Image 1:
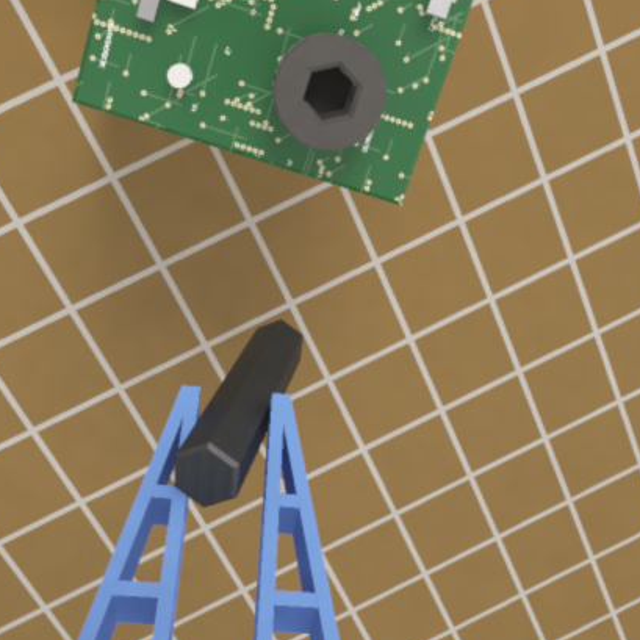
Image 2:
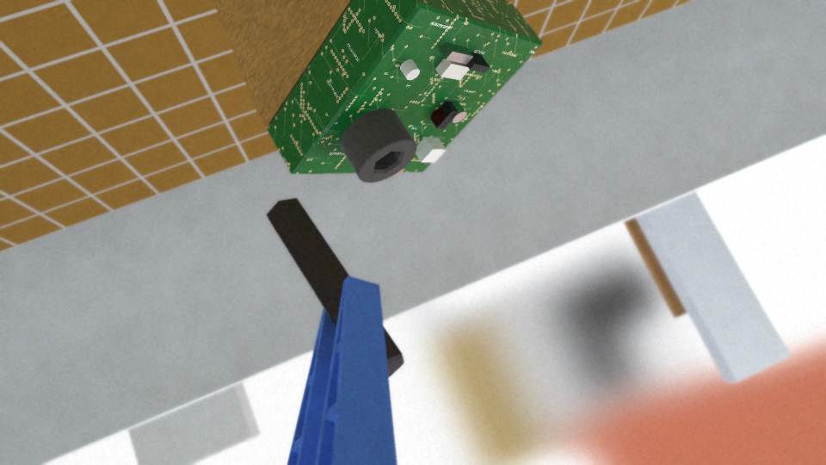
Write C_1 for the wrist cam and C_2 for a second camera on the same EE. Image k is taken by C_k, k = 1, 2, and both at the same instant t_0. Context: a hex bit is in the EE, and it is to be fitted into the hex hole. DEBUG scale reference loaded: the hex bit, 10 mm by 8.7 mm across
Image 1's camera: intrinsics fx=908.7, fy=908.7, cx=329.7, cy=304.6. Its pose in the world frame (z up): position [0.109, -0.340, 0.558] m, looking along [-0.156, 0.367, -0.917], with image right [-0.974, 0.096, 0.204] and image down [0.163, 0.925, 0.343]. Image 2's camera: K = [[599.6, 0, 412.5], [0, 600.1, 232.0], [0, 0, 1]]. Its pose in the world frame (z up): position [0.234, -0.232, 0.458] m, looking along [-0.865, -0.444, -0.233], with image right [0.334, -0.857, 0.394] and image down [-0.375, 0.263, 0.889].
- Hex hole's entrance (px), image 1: [330, 93]
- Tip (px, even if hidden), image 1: [279, 343]
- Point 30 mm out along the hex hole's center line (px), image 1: [342, 110]
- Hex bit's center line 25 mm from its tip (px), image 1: [249, 398]
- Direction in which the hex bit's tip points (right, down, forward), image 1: [0.14, -0.31, 0.94]
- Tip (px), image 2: [283, 210]
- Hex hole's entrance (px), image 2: [388, 162]
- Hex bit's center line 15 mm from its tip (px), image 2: [310, 251]
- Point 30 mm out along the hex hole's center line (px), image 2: [436, 240]
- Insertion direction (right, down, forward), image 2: [-0.49, -0.81, 0.32]
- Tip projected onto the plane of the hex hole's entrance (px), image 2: [263, 172]
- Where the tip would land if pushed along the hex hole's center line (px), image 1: [279, 321]
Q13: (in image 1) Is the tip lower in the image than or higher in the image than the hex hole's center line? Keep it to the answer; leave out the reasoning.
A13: Lower
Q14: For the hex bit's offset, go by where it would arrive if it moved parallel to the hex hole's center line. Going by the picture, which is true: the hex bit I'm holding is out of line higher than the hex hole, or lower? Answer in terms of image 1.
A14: lower
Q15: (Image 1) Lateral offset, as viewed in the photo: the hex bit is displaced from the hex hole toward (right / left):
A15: Left
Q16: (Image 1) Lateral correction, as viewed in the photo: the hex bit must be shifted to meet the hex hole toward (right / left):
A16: Right
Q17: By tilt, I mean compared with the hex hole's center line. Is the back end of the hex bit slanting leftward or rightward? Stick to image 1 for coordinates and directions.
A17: It slants leftward.
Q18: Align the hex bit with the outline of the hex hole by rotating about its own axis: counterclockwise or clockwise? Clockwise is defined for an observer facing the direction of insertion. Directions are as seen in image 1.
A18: Clockwise
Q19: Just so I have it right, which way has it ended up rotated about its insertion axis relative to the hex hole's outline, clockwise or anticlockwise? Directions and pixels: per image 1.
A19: Anticlockwise
